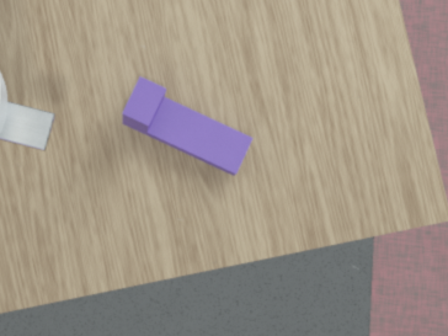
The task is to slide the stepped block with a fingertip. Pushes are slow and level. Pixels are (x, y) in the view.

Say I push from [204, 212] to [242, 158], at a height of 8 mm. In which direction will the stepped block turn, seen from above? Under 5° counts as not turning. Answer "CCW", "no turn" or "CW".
CCW
